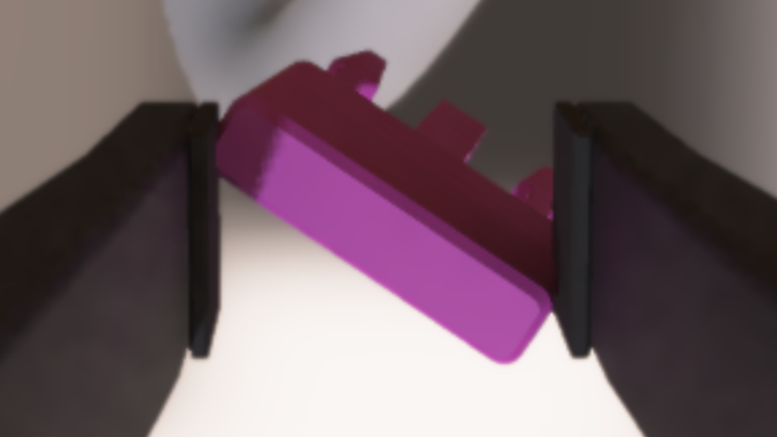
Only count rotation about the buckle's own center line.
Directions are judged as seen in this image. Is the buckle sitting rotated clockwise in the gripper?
yes
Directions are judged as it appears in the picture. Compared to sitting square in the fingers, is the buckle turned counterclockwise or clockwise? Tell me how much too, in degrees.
clockwise, 31 deg
